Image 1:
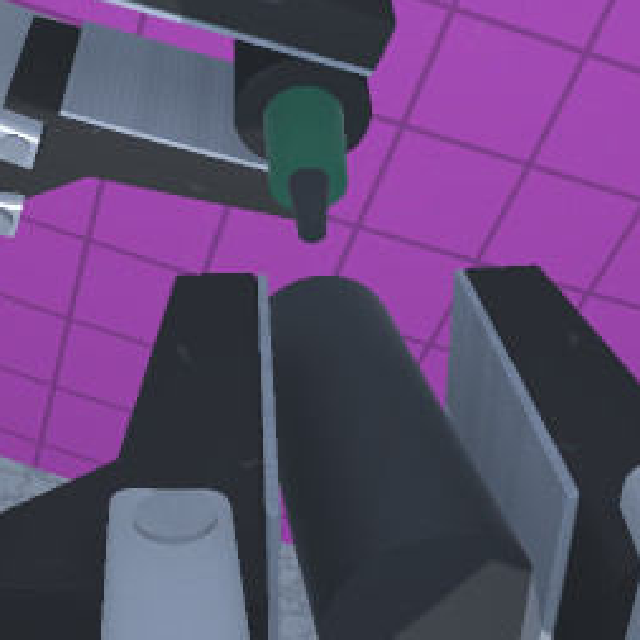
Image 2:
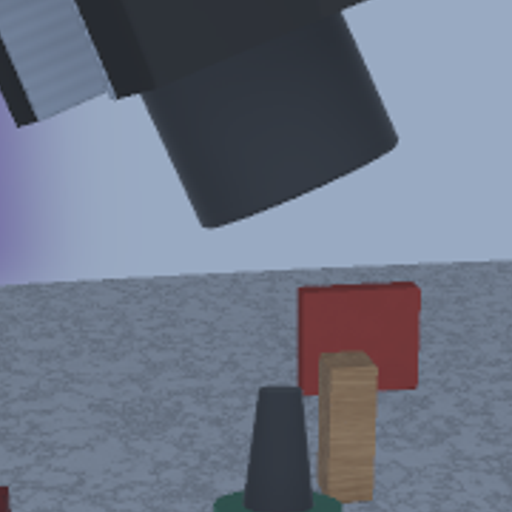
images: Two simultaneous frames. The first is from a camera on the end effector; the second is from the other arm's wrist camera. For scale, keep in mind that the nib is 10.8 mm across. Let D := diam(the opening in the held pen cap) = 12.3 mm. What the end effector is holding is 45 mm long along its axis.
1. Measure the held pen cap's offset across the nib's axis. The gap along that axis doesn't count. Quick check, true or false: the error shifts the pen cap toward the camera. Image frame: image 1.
False
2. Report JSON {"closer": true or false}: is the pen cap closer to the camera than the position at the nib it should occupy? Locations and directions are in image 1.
{"closer": false}
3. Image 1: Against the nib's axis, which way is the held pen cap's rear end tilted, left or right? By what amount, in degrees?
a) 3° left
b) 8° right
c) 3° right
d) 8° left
b
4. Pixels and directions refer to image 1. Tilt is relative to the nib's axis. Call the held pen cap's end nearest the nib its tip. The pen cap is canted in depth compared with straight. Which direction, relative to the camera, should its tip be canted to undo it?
Toward the camera
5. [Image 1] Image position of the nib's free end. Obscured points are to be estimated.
(312, 233)
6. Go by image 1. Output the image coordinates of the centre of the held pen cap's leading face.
(319, 340)
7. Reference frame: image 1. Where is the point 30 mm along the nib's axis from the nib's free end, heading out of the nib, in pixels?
(328, 448)
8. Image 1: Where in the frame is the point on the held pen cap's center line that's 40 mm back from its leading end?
(413, 574)
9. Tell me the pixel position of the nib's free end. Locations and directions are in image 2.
(280, 388)
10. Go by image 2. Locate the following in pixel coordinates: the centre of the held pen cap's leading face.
(301, 185)
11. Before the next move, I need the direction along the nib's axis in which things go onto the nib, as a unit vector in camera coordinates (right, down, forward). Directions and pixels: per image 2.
[0.01, 0.99, 0.15]
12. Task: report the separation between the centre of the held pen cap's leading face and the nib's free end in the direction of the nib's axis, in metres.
0.0149 m
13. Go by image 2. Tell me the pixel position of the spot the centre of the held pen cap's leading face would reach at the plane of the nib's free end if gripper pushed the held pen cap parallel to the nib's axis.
(299, 387)
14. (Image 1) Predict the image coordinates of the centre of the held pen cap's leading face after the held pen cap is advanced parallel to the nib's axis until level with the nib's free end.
(312, 243)
